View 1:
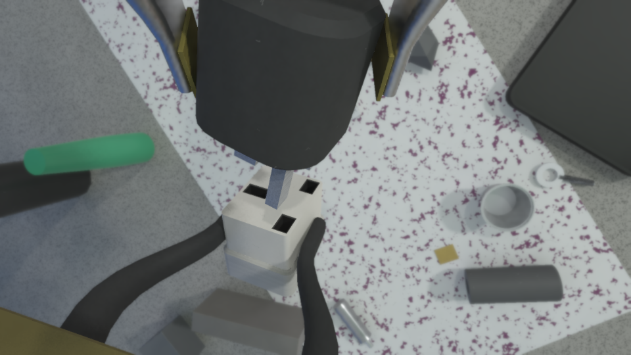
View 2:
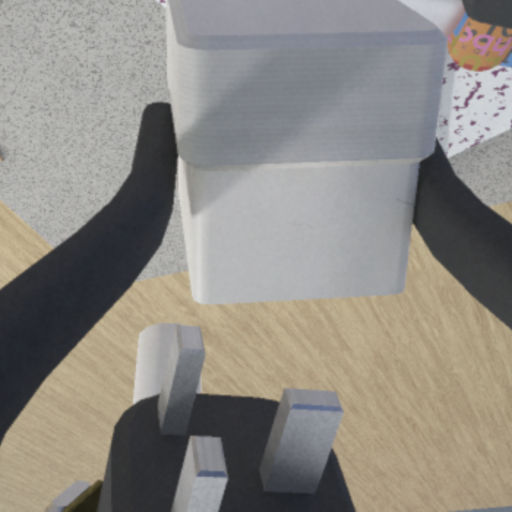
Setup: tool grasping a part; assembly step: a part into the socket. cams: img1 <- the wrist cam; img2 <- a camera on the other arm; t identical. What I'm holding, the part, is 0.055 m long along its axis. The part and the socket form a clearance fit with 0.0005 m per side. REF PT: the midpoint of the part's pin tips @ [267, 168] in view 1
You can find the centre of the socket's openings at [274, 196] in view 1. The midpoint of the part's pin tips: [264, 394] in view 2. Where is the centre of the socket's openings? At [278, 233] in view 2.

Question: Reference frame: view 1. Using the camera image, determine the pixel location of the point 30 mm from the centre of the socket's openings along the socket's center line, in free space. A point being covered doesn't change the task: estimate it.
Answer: [271, 127]

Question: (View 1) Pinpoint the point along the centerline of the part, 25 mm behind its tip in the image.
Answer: [280, 101]

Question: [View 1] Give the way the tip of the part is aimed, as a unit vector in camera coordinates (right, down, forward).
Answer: [-0.23, 0.74, 0.63]

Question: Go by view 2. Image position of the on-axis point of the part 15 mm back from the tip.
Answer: [241, 471]

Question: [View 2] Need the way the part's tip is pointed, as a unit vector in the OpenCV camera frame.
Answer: [0.20, -0.91, -0.37]

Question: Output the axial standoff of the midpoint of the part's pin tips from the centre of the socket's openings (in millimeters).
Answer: 20.5

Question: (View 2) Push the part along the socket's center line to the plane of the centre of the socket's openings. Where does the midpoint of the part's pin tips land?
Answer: [269, 270]

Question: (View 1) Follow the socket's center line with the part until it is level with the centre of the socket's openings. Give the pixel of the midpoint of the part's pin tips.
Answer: [269, 214]

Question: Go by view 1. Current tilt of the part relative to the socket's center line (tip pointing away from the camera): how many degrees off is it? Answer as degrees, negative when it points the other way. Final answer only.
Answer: 3.8

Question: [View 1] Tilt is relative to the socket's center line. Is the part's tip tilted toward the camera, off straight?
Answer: No.

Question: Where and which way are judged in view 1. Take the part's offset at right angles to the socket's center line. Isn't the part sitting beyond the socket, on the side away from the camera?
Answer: No

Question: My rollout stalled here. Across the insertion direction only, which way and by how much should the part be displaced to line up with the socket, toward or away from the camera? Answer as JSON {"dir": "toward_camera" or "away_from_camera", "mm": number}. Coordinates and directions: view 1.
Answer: {"dir": "away_from_camera", "mm": 9.6}

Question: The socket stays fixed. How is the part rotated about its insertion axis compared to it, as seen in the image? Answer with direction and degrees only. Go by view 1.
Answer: clockwise 2.0 degrees

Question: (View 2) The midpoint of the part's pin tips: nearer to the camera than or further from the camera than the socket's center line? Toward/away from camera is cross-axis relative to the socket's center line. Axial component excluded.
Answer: nearer
